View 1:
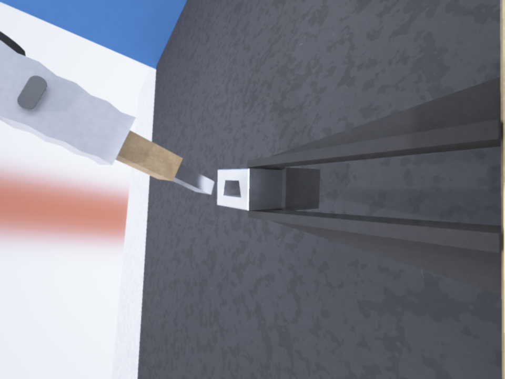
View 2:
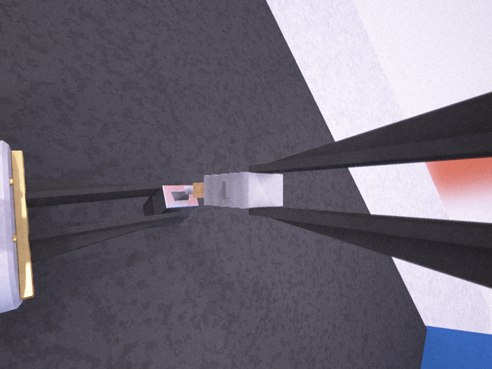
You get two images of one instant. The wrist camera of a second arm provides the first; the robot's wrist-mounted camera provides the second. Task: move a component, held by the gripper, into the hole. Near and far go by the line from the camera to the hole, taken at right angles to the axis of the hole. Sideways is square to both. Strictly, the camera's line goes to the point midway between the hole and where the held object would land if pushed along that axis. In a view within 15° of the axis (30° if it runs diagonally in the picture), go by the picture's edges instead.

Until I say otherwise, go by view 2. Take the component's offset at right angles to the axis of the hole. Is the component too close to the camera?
No.
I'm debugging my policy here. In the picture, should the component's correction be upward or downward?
Upward
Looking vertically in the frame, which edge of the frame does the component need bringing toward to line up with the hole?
The top edge
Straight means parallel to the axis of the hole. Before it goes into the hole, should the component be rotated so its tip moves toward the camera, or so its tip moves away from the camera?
It should be rotated so its tip moves toward the camera.
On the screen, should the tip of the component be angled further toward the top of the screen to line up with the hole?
No
